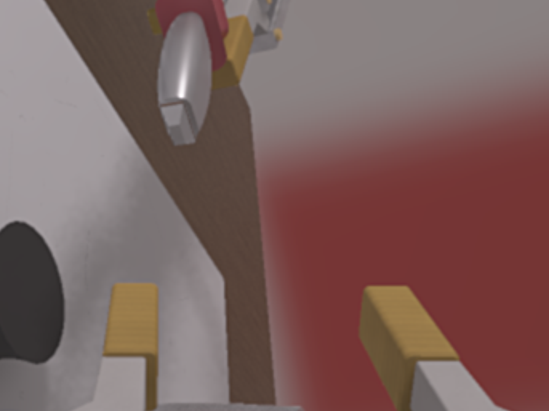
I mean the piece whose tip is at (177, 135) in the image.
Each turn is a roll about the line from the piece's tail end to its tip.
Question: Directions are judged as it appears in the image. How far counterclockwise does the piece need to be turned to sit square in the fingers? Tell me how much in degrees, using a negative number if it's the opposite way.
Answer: 6
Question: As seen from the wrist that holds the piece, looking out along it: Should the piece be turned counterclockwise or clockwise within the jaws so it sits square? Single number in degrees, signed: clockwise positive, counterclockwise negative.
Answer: 6
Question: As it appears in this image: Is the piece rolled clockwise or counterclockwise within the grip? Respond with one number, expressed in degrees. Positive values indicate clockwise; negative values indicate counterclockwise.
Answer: 6
